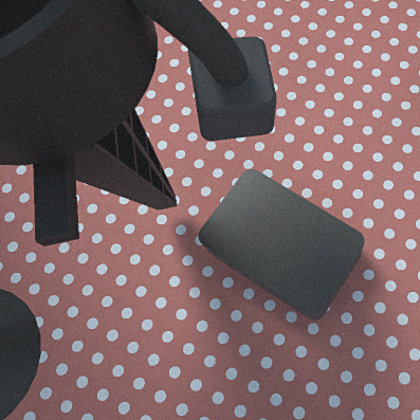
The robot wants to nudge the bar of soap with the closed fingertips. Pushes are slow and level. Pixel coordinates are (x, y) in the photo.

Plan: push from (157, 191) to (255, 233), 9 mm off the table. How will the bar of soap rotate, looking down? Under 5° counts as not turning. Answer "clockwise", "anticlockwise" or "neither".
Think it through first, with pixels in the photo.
In the photo, it goes mostly right.
The center of mass is at (282, 243).
The push's line passes through the center of mass.
Pushing right, through the center of mass, slides it with almost no turn.
Answer: neither
